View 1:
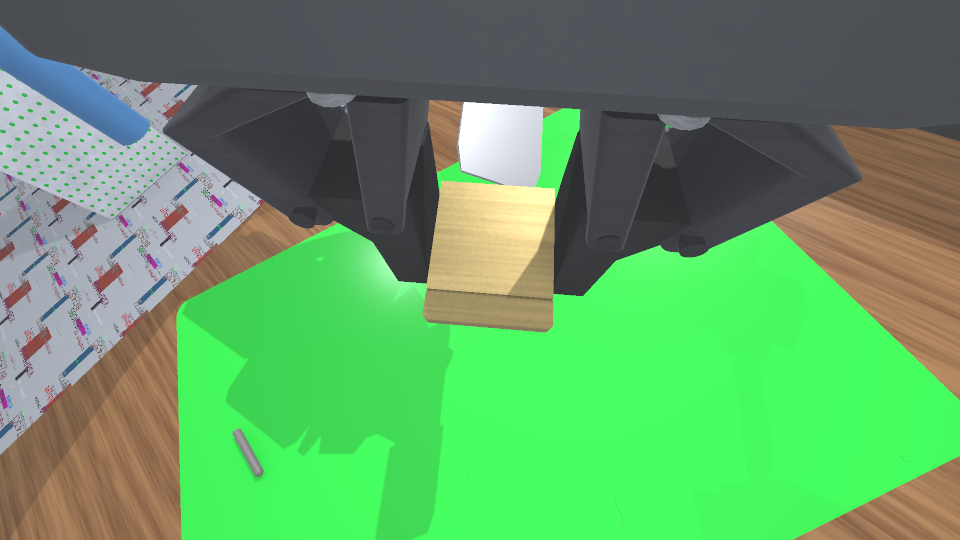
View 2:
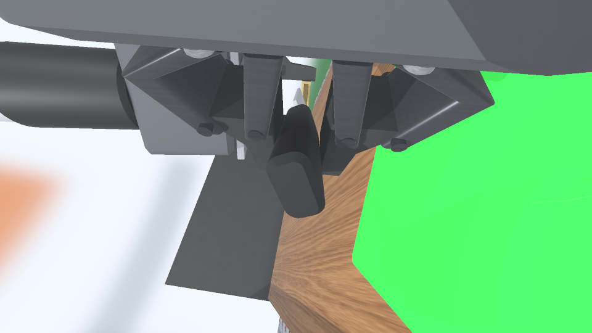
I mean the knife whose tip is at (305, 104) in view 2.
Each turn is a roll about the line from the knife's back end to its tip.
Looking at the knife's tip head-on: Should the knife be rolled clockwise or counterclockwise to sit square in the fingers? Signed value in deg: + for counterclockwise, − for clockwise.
23

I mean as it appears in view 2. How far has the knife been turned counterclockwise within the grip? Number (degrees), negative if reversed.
23

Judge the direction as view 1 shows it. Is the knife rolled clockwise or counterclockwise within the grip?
clockwise
